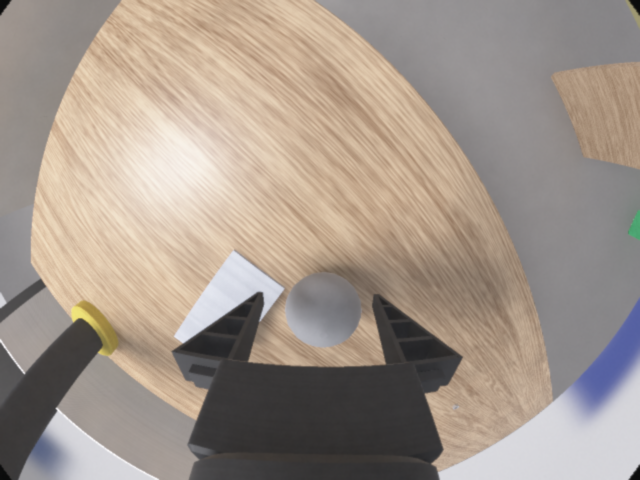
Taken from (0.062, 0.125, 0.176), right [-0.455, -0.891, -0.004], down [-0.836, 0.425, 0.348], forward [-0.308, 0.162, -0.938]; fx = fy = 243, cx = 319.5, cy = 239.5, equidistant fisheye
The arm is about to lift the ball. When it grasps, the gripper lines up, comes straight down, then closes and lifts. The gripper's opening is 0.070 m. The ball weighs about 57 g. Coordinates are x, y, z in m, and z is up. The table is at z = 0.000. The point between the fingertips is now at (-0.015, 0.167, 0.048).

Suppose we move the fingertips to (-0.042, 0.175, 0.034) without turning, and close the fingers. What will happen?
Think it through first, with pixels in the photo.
Open fingertips: (278, 318) and (372, 319)
Their height above the table: 0.034 m
Way in: clear.
The fingers overlap it by 0.023 m from their tips.
Width at the pads: 0.054 m
Once gripped, the pads press on it about 15° from head-on.
Weight: about 57 g
Center of mass: (323, 309), 0.005 m horizontally from the middle of where it's gripped
The pads can hold that.
Answer: It's held firmly, and lifts cleanly.
